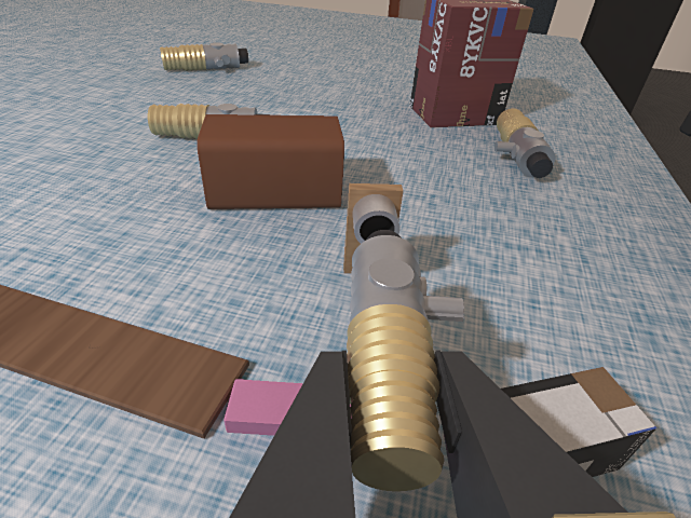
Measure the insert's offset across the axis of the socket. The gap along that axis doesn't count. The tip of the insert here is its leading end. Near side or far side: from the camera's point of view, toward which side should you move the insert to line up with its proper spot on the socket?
Far side
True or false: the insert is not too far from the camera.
True
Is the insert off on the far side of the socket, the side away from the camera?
No
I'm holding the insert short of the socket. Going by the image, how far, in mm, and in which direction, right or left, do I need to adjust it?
1.4 mm, left
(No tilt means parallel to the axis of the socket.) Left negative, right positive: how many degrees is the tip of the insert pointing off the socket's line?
5°
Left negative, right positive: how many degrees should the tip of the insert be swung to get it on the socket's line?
-5°
